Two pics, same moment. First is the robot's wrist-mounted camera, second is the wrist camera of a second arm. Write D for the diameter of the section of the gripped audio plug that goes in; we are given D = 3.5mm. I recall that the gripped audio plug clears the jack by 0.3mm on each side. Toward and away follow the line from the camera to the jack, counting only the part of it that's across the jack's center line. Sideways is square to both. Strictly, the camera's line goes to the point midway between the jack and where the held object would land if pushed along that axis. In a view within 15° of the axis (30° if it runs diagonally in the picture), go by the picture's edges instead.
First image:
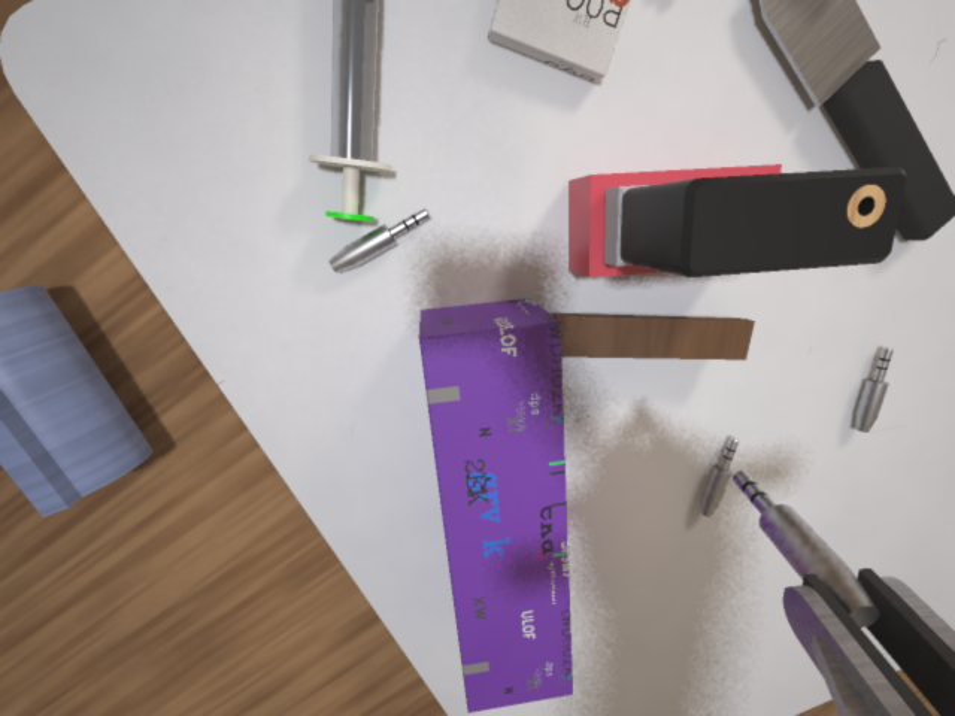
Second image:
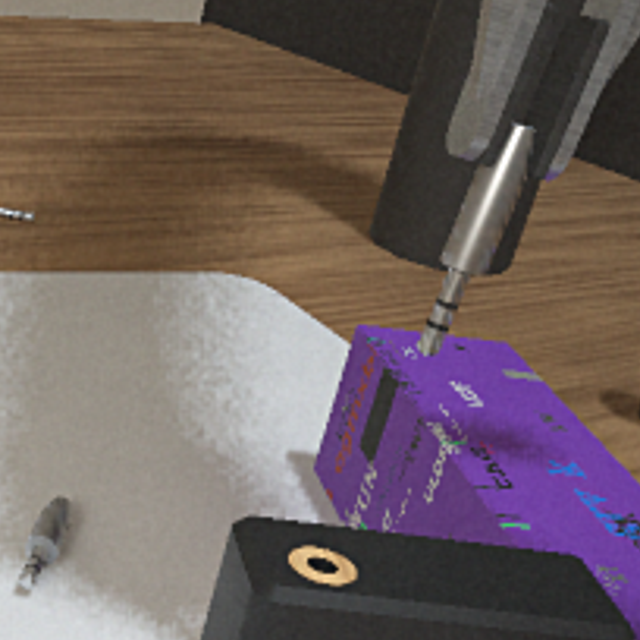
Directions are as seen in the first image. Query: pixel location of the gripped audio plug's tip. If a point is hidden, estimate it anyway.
(739, 475)
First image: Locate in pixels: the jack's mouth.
(866, 206)
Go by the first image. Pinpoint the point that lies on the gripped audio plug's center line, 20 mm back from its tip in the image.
(797, 541)
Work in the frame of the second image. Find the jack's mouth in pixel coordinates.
(322, 565)
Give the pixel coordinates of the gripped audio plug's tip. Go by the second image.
(426, 352)
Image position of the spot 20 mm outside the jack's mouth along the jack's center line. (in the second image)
(368, 420)
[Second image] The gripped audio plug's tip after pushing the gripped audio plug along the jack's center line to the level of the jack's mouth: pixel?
(409, 402)
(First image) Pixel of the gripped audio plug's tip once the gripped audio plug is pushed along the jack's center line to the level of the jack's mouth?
(716, 456)
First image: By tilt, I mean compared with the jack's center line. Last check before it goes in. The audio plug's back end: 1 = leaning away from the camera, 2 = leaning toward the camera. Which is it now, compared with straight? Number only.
2
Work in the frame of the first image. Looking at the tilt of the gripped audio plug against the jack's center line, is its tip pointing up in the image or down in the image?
up
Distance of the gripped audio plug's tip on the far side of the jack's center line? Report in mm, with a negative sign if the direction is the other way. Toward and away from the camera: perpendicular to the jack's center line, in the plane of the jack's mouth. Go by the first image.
-5.1
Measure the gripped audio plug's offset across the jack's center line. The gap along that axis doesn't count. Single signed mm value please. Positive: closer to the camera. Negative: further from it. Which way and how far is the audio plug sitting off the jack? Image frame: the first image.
5.1
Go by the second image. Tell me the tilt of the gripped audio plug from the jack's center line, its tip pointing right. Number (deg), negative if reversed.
-4
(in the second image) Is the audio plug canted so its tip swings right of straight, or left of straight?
Left
